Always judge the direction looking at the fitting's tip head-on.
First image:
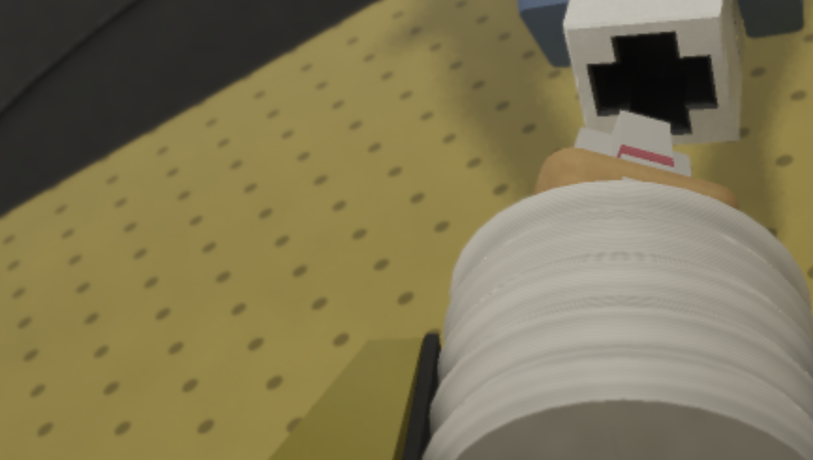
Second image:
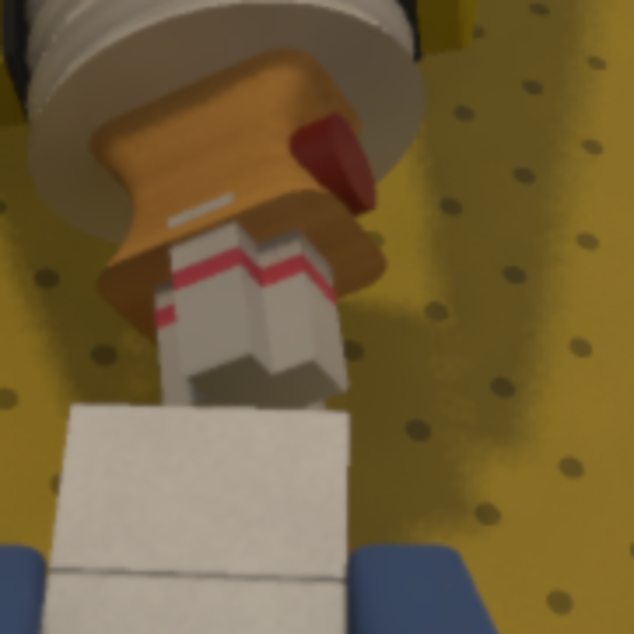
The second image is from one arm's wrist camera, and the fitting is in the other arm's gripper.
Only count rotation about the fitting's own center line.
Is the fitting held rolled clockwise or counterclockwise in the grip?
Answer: counterclockwise
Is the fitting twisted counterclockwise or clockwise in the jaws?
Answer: counterclockwise
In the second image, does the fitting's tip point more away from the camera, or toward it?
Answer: toward
